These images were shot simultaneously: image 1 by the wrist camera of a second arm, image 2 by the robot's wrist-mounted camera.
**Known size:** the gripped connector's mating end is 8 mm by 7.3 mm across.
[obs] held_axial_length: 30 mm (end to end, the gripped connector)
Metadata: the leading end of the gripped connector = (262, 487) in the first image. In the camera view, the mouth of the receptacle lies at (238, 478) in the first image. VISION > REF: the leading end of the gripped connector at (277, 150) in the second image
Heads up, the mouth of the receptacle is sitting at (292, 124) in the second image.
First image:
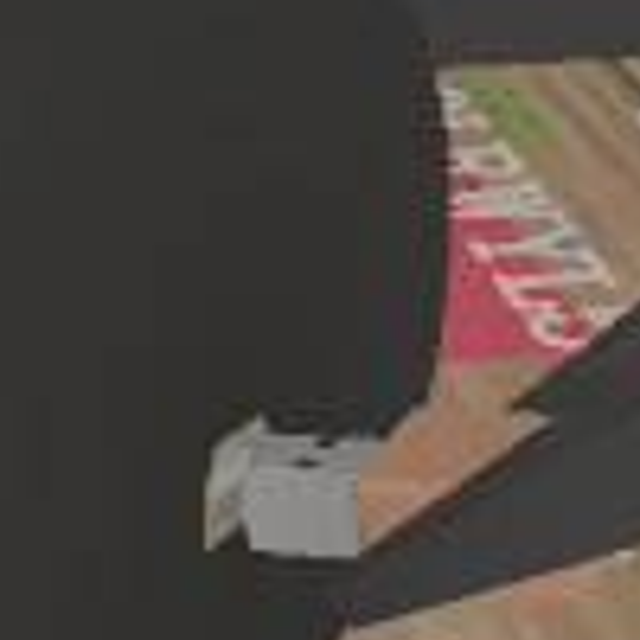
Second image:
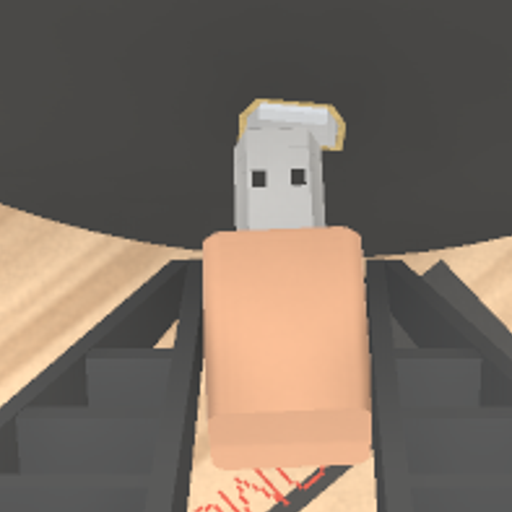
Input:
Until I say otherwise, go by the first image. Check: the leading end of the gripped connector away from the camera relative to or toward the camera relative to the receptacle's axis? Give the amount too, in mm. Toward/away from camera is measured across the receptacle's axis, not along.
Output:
Toward, 1.4 mm
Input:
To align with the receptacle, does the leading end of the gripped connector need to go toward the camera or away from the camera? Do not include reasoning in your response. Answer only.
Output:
Away
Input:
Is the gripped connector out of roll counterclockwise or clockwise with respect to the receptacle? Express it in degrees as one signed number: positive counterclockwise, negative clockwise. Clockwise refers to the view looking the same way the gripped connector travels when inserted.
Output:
+3.6
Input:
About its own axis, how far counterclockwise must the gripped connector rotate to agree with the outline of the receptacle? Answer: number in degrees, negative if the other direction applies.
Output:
-3.6
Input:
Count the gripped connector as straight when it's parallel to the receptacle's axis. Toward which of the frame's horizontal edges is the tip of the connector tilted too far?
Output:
Toward the bottom edge
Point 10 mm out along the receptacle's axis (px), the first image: (340, 512)
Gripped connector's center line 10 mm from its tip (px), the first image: (370, 495)
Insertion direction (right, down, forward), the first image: [-0.84, -0.29, 0.46]
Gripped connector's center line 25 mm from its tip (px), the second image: (288, 388)
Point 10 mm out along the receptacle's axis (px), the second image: (284, 222)
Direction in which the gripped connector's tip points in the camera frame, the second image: [-0.05, -0.86, 0.52]
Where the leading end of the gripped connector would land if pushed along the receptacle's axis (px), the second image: (279, 119)
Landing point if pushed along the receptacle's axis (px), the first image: (230, 477)
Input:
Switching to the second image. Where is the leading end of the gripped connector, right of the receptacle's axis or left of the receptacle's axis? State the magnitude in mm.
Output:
Left, 1.2 mm
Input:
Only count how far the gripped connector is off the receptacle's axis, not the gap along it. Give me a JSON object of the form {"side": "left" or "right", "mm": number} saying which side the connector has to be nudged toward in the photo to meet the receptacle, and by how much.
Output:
{"side": "right", "mm": 1.2}
